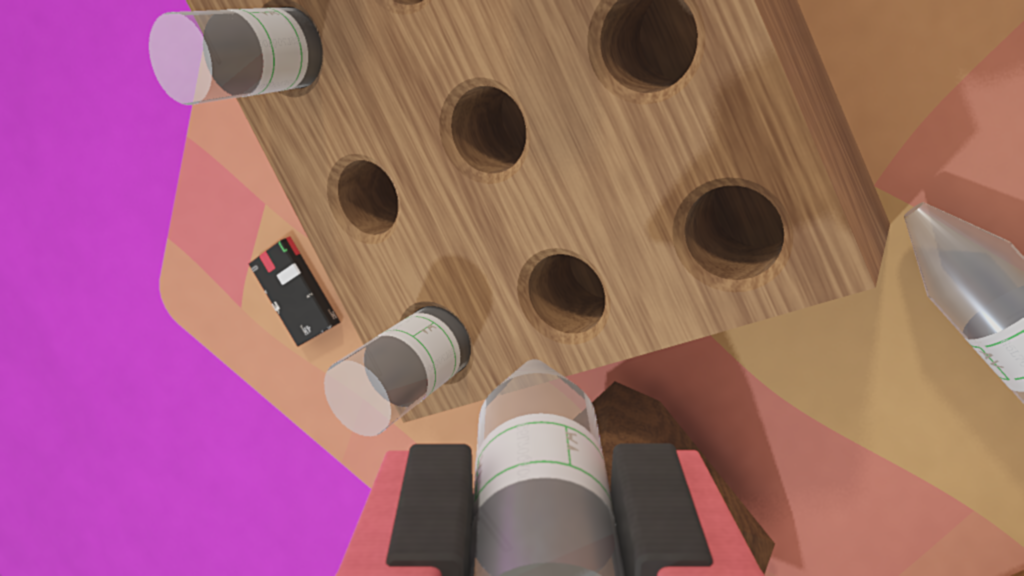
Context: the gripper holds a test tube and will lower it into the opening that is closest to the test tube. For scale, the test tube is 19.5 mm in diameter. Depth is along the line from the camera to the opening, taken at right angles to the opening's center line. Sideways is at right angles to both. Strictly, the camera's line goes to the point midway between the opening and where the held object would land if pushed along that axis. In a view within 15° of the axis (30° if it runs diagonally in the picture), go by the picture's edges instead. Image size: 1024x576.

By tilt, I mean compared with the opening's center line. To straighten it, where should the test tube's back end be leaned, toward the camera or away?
It should be leaned away from the camera.
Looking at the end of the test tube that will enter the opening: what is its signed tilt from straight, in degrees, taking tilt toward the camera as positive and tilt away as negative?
-19°
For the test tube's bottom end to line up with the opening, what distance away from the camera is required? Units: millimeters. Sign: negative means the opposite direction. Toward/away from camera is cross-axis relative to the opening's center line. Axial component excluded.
8.0
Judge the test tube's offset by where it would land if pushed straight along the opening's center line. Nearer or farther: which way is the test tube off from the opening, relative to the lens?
Nearer
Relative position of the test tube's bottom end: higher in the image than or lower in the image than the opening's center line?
Lower
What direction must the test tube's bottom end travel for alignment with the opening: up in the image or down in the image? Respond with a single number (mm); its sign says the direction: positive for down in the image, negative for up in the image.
-7.7
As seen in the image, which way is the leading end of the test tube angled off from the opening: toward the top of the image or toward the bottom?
top
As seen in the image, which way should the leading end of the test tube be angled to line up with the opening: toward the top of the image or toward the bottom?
bottom
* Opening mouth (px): (562, 297)
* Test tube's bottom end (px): (534, 370)
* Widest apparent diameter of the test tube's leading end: 26 px
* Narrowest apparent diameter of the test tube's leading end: 22 px
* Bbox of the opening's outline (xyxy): [524, 256, 602, 336]
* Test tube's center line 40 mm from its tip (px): (542, 516)
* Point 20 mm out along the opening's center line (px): (522, 329)
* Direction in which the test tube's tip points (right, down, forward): [0.00, -0.40, 0.92]
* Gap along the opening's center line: 36.5 mm
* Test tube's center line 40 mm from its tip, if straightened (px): (409, 488)
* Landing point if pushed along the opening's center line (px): (606, 302)
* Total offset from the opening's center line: 11.1 mm
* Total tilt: 28°
